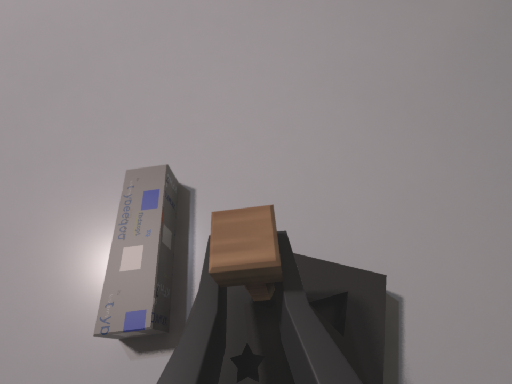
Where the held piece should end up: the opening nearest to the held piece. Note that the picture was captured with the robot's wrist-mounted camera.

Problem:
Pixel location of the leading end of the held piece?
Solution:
[261, 286]
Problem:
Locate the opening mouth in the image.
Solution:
[265, 291]
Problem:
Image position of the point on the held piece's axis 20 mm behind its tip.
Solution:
[254, 268]
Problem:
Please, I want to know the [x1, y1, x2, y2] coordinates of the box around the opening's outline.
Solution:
[250, 275, 281, 307]
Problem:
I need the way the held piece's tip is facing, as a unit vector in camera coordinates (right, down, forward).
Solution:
[0.12, 0.58, 0.80]
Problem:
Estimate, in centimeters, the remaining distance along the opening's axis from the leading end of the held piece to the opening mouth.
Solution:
Unclear from nearly end-on: probably 0.20 to 1.50 cm. A side view would settle it.
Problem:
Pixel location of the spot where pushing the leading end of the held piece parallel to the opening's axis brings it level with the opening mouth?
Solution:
[262, 291]
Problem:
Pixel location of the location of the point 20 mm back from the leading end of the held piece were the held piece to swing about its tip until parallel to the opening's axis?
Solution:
[256, 272]
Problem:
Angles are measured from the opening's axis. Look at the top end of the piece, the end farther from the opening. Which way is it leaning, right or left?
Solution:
Left
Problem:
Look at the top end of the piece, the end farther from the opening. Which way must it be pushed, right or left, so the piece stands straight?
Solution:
Right
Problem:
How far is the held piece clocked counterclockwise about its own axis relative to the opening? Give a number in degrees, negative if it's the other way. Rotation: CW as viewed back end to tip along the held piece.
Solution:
+20
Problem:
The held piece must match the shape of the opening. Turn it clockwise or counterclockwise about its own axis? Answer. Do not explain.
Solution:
clockwise
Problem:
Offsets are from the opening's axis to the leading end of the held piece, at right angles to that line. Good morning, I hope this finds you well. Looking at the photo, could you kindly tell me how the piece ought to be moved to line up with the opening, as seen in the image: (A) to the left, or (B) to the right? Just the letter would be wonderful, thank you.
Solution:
B
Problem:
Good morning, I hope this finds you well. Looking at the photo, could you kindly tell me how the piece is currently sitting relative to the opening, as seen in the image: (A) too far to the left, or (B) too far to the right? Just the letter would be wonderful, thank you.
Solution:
A
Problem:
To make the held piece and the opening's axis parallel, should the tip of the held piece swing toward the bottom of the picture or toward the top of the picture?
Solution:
up
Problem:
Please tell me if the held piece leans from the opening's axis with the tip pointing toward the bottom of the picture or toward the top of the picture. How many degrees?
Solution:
down, 4 degrees
